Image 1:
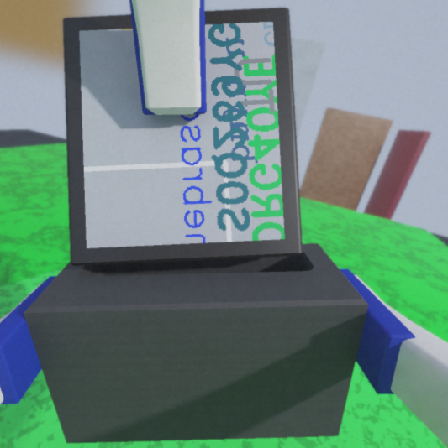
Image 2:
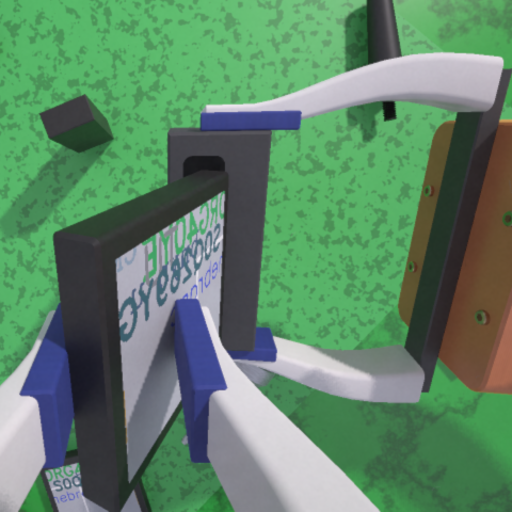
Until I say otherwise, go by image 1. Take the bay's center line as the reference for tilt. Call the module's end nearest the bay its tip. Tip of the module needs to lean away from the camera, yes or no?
Yes
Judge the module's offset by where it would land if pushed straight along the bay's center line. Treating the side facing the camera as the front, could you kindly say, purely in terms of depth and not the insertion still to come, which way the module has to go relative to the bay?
Toward the back
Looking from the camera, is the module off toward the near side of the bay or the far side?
Near side
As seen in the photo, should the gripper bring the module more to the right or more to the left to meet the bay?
It should bring it more to the right.
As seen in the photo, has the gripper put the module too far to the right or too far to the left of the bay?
It has put it too far to the left.
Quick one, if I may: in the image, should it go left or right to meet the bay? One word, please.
right
